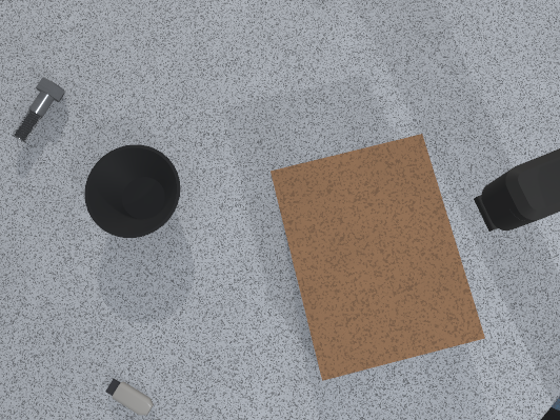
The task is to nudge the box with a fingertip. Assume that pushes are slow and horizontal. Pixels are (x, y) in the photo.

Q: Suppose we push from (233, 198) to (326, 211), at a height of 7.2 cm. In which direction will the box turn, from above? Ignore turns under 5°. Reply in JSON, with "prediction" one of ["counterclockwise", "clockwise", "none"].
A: {"prediction": "clockwise"}
